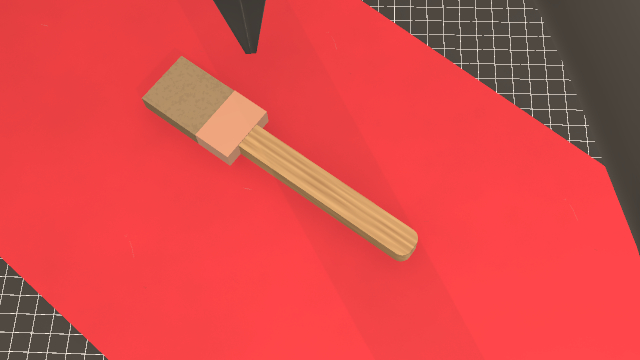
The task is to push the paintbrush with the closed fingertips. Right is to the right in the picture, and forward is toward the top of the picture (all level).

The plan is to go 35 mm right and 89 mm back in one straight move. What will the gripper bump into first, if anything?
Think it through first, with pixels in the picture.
Path of the gripper's tip: (251, 49) to (302, 172)
Height above the table: 8 mm to 8 mm
After 70 mm, a finger hits the paintbrush at (281, 141).
Answer: The paintbrush
